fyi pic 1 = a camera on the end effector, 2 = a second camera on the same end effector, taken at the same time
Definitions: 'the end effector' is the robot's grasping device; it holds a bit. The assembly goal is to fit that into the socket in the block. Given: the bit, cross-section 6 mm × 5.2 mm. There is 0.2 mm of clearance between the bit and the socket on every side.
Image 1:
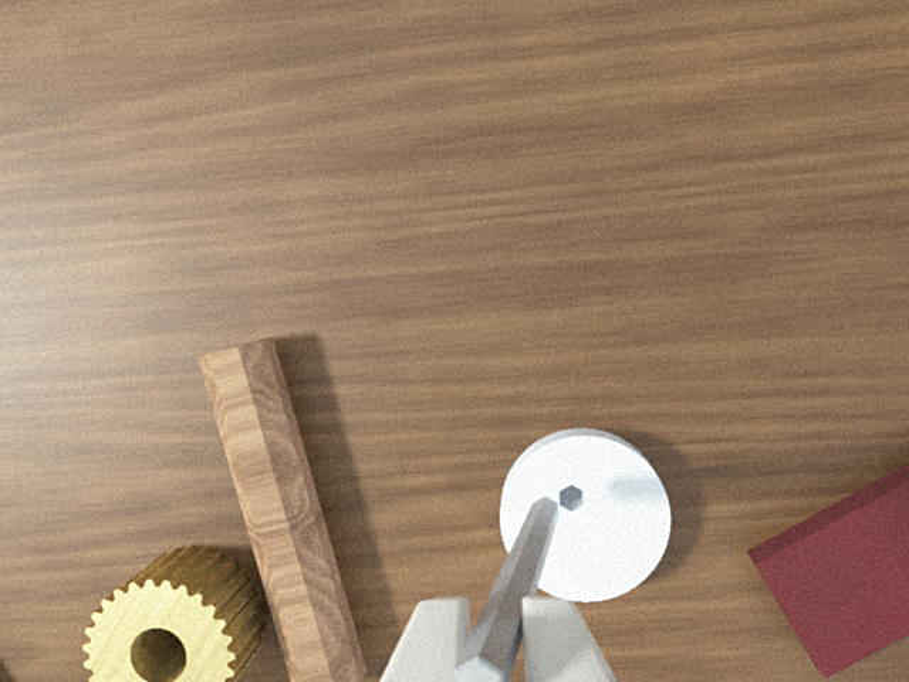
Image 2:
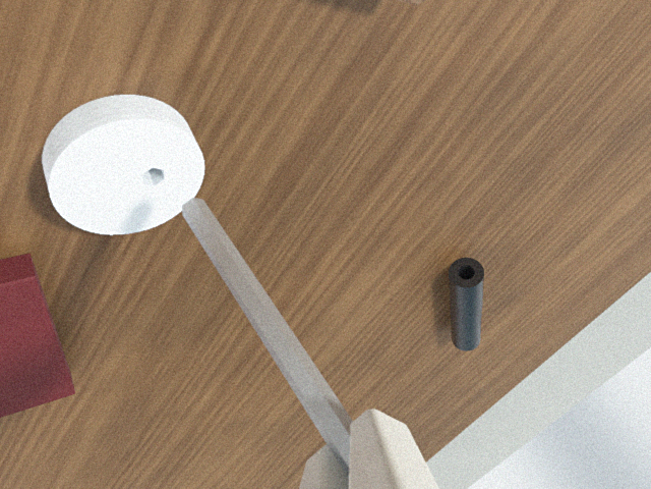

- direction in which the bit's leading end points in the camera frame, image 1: [0.19, -0.02, 0.98]
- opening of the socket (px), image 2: (153, 176)
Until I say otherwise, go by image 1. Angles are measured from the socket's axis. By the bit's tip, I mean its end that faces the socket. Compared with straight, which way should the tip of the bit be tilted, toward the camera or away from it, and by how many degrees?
Toward the camera, 4.3°
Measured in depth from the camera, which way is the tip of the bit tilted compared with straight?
Away from the camera
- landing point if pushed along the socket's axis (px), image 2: (172, 160)
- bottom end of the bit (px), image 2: (192, 206)
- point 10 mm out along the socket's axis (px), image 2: (164, 204)
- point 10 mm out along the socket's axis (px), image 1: (574, 511)
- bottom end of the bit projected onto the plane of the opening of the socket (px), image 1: (544, 488)
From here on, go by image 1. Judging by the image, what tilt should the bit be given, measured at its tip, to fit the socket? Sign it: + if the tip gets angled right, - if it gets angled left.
-5.5°
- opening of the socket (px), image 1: (571, 498)
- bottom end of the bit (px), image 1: (545, 509)
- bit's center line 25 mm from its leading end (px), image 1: (533, 541)
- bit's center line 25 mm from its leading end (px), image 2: (240, 279)
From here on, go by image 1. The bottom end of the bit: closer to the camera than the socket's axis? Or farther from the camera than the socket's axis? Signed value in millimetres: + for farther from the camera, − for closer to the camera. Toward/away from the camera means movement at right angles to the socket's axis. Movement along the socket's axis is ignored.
-3
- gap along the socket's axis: 16 mm
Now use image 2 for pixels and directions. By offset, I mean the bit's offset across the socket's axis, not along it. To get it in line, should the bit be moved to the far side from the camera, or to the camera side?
To the far side from the camera, 3 mm.
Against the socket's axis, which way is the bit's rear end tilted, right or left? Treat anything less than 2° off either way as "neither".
right
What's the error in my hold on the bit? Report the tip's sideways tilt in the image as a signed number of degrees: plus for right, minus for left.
-6.7°
